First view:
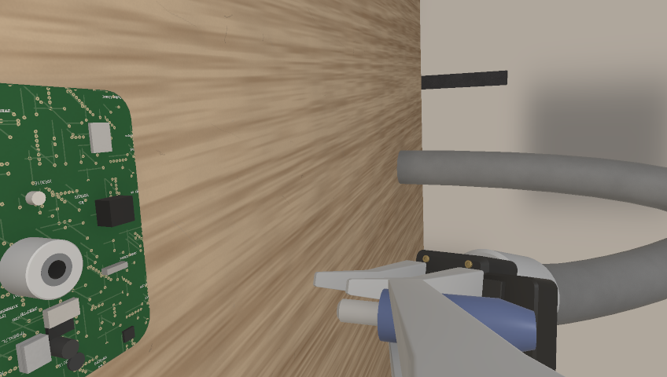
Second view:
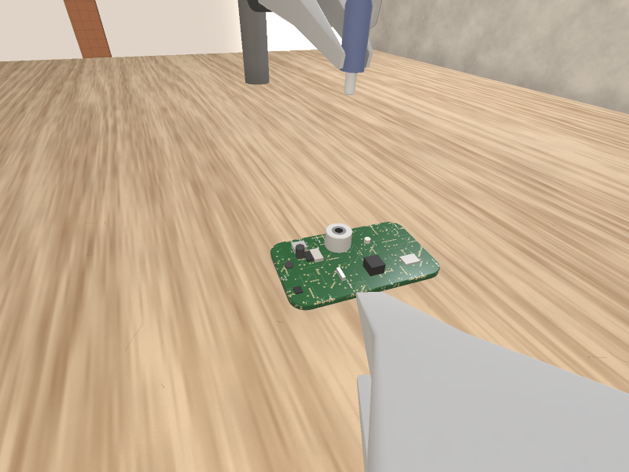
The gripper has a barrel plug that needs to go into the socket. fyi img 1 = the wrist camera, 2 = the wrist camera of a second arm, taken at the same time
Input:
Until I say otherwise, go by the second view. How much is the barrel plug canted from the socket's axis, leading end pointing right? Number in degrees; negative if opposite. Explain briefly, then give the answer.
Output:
Leading end at (349, 94)
30 mm back along its center line: (356, 23)
If it were straight, that would be at (355, 23)
The difference has a component of 1.8 px right
At about 2.25 px/mm, that's 1.8 / 2.25 = 0.8 mm
Its rear end leans asin(0.8 / 30) = 2° that way, so its leading end points left
=> -2
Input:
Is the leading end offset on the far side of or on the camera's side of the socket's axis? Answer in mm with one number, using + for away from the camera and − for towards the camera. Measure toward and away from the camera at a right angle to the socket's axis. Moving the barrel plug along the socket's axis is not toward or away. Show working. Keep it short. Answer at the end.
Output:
The second view: leading end at (349, 94), socket at (338, 230)
The first view: leading end at (339, 309), socket at (57, 269)
Let g be the gap along the axis, d the offset away from the second view's camera, and s the offset to the right in the second view
s ≈ -0.8 mm
In the second view it looks 68.0 mm out along the axis: 0.82 g + 0.57 d = 68.0
In the first view it looks 60.3 mm out along the axis: 0.62 g - 0.79 d = 60.3
Solving: g = 88.0 mm, d = -7.3 mm
=> -7.3
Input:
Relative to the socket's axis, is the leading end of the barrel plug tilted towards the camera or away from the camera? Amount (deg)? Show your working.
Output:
If it were straight, the barrel plug would be seen about 77° from end-on
It's seen about 76° from end-on
Its rear end leans 77 - 76 = 1° towards the camera, so its leading end points away from the camera
=> Away, 1°
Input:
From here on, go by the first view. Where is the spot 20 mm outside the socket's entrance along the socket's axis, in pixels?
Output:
(106, 276)
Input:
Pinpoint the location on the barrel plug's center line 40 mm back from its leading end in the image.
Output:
(515, 328)
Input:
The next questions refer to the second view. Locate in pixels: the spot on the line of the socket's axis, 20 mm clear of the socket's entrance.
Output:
(341, 204)
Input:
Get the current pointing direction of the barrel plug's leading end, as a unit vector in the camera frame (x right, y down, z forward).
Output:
[-0.05, 0.79, 0.60]
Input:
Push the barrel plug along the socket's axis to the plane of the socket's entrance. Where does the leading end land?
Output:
(337, 236)
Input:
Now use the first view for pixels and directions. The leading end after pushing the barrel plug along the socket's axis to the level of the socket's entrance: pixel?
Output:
(77, 274)
